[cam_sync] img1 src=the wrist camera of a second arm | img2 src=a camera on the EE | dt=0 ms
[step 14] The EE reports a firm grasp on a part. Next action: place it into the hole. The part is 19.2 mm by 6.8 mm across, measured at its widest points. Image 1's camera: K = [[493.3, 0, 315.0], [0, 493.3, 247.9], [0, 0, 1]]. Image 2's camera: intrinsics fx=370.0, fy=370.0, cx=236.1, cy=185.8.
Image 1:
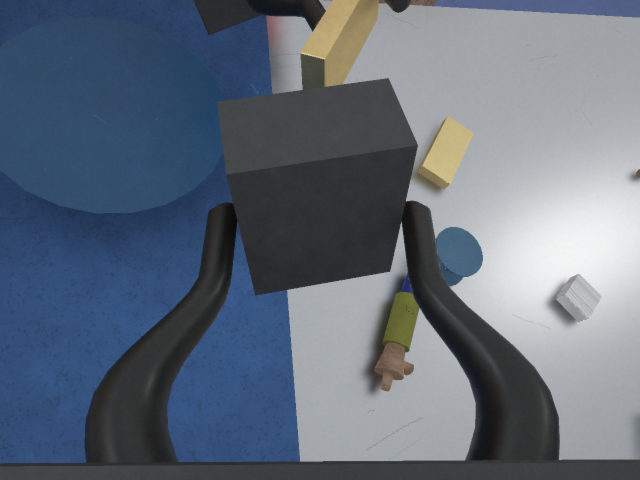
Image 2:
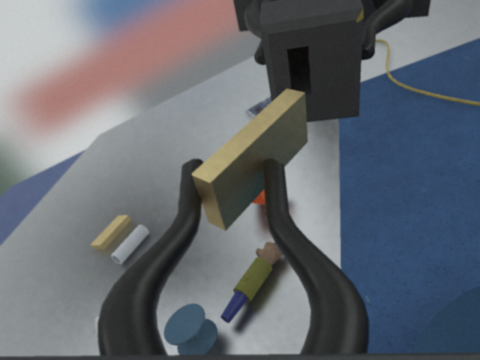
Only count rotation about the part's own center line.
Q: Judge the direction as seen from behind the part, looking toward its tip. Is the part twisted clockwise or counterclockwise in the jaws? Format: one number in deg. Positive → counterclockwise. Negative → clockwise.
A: 13.0
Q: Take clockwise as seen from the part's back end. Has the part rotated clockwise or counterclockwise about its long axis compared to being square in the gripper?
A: counterclockwise
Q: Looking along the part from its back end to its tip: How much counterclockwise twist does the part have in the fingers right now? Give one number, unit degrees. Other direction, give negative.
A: 13.0
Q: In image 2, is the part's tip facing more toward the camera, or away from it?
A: away
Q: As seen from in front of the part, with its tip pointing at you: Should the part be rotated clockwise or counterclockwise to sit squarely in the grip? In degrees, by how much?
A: counterclockwise, 13.0 deg
